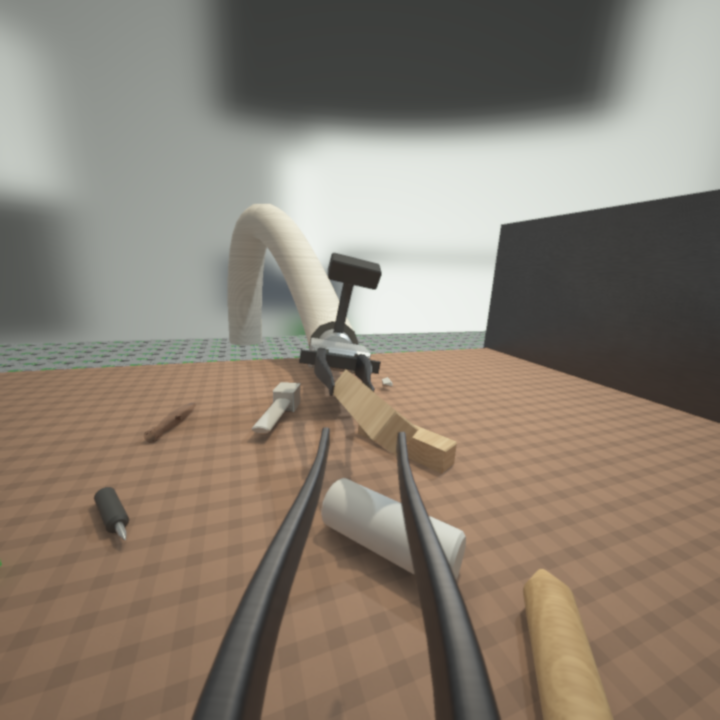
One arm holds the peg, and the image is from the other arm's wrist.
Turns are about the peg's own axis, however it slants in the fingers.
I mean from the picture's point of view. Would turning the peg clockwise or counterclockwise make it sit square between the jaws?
Counterclockwise
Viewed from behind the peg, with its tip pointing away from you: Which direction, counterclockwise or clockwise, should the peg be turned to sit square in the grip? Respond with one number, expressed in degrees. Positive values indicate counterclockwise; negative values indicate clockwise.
-32
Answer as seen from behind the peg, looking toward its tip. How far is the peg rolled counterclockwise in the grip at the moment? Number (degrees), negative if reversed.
32
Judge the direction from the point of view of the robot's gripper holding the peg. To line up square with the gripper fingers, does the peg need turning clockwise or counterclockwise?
Clockwise
